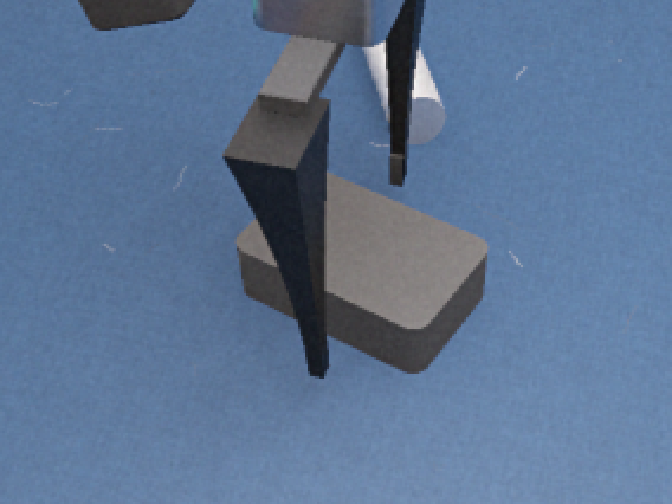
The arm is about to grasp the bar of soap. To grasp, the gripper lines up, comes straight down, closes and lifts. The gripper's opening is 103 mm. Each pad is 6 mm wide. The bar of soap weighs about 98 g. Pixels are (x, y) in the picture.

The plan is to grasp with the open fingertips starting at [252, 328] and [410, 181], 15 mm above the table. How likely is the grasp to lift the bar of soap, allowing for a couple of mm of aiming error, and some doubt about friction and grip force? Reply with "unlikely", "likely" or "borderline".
likely
